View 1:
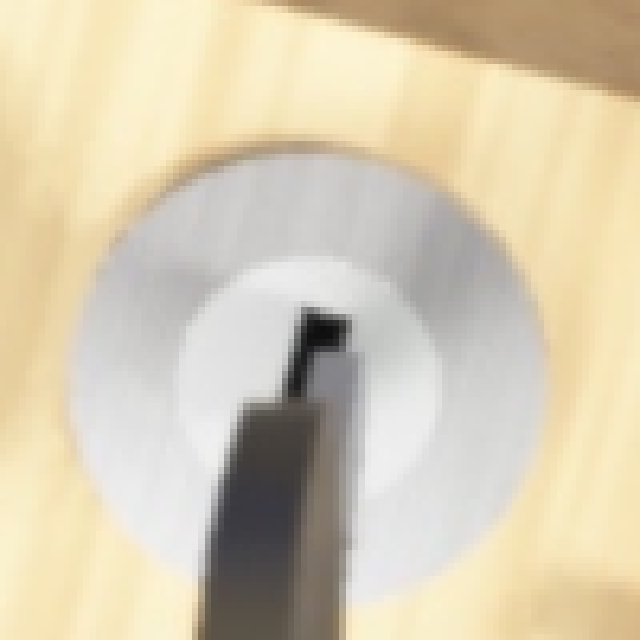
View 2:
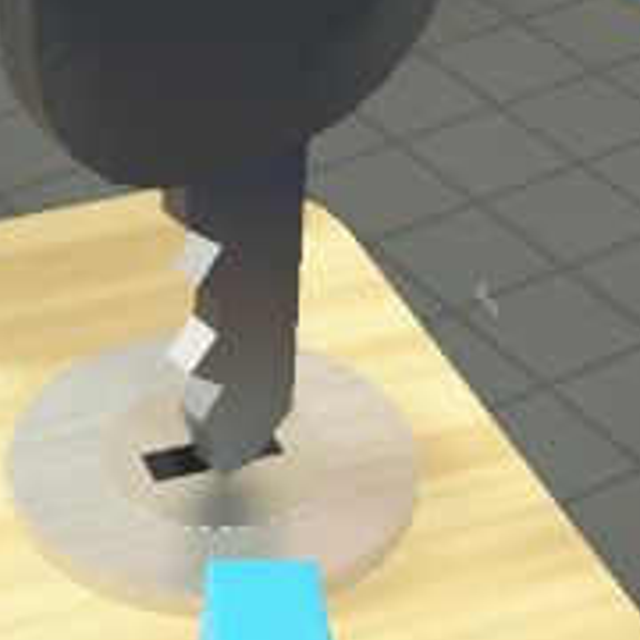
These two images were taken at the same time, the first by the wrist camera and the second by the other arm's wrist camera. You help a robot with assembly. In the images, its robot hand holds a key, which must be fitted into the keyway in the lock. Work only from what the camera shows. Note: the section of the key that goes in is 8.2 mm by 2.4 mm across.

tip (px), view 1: [344, 403]
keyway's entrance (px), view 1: [308, 385]
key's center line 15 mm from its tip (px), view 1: [320, 536]
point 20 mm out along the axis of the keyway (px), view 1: [269, 563]
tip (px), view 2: [225, 459]
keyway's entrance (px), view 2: [212, 454]
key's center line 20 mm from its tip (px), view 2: [234, 179]
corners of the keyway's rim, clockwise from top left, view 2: [139, 455], [268, 426], [285, 453], [155, 483]
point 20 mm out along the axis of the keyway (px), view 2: [221, 179]
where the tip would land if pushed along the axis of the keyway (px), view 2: [225, 474]
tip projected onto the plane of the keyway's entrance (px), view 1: [345, 394]
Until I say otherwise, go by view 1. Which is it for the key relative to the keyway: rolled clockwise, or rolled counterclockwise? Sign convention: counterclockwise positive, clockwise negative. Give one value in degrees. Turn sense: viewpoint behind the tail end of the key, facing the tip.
15
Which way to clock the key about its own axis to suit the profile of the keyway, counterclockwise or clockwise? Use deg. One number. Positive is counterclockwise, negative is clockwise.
-15
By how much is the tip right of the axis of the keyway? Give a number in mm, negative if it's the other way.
2.1
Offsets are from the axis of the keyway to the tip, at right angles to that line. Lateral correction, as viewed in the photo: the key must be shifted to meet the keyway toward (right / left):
Left
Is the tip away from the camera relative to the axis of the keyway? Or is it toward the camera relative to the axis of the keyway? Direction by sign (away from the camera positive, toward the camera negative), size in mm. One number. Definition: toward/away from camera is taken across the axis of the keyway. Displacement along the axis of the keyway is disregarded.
0.1
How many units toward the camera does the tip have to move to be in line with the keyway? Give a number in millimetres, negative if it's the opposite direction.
0.1
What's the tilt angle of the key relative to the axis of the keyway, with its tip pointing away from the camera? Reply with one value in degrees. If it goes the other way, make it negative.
0
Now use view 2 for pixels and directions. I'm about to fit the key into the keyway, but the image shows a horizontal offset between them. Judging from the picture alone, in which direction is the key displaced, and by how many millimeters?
Right, 0.8 mm.
